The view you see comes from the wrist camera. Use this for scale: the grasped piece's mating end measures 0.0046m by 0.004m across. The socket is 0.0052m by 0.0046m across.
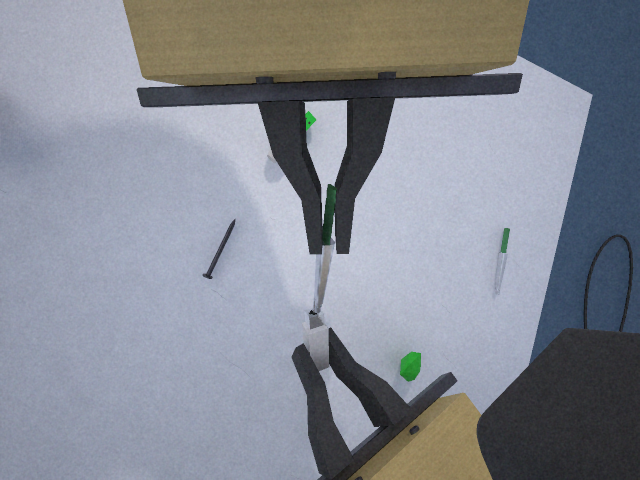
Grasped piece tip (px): [317, 311]
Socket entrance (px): [314, 312]
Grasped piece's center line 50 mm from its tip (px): [327, 226]
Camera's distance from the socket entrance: 15.6 cm
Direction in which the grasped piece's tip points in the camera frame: [-0.09, 0.85, 0.52]
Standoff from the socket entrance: 3.9 mm
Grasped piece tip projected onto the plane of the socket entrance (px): [317, 316]
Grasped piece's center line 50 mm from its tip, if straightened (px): [313, 220]
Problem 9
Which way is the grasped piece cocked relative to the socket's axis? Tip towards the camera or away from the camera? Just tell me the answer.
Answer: Away
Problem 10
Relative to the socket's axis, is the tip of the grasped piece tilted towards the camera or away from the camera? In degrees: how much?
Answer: Away, 7.2°
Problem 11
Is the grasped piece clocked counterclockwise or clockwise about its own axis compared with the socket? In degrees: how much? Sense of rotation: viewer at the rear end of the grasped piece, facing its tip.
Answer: Unclear from this view: somewhere between 7.0° clockwise and 34.0° counterclockwise. I'd look again from closer, or from another side.
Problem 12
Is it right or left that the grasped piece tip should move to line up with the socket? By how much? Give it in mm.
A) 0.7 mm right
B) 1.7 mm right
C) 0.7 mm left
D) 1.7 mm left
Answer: D
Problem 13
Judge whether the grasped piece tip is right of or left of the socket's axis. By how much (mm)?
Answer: Right, 1.7 mm
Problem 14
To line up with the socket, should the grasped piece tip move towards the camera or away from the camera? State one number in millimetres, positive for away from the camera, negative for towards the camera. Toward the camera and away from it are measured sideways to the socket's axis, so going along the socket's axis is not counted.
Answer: 4.1
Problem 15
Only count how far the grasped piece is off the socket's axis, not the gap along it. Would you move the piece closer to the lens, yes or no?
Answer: No
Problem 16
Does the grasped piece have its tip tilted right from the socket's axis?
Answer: No
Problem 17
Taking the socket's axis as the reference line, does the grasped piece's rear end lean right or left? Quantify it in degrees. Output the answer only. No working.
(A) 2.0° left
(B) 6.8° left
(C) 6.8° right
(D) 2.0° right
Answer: C
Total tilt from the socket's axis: 9.9°
